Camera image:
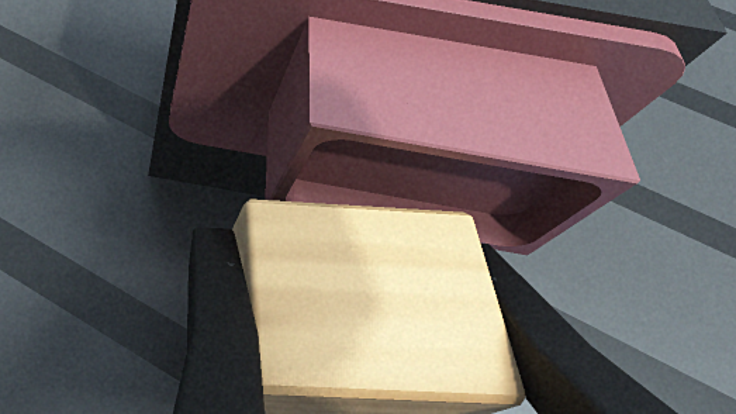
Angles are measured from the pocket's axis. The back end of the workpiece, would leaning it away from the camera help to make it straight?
No
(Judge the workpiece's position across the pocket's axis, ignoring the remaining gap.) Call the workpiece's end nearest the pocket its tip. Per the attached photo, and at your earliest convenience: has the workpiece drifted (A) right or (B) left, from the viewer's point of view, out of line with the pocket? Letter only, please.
B
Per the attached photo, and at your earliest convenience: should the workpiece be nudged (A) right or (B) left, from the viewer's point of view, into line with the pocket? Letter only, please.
A
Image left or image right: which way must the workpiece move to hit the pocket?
Image right
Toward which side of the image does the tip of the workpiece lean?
Left
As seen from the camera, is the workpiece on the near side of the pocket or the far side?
far
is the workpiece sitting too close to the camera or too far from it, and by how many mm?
too far from the camera, 4 mm
